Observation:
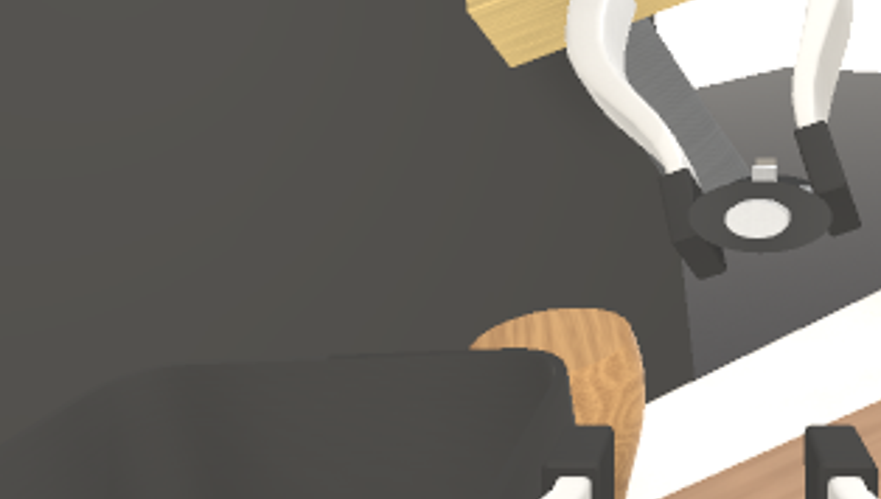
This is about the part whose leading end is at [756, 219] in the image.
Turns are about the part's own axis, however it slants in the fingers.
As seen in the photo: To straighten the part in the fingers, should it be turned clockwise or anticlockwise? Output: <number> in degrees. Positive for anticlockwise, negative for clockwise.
19
